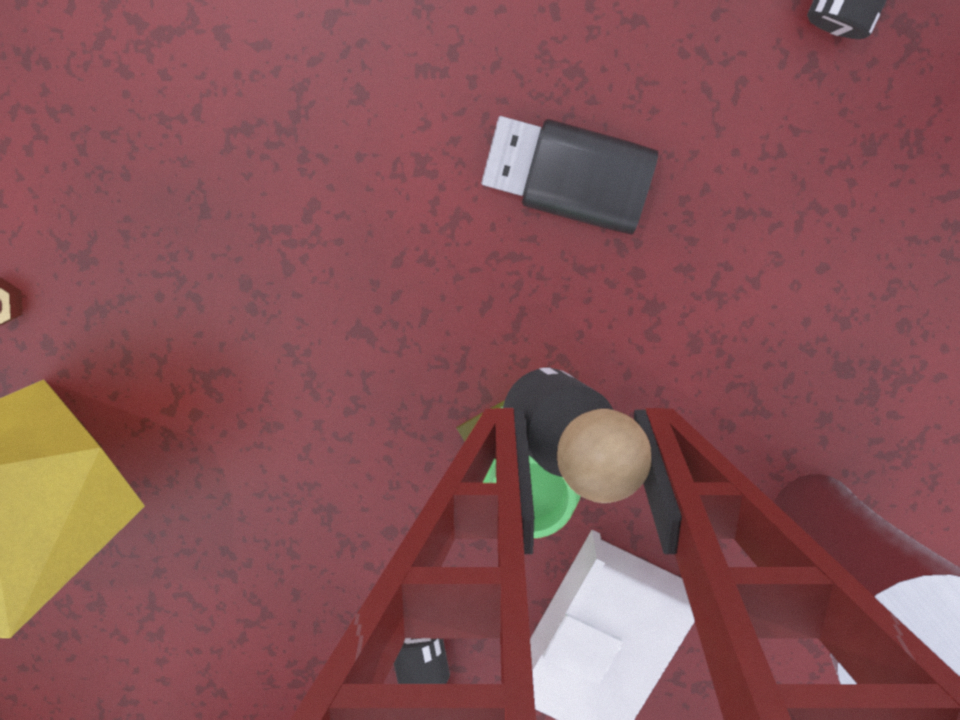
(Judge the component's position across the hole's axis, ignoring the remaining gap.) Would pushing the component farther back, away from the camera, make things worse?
No

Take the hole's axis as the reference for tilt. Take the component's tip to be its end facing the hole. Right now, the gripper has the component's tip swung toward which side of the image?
Left

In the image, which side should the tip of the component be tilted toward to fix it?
Right

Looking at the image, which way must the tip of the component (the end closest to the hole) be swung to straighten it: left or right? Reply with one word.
right

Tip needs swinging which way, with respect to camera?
Away from the camera.

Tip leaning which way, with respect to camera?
Toward the camera.
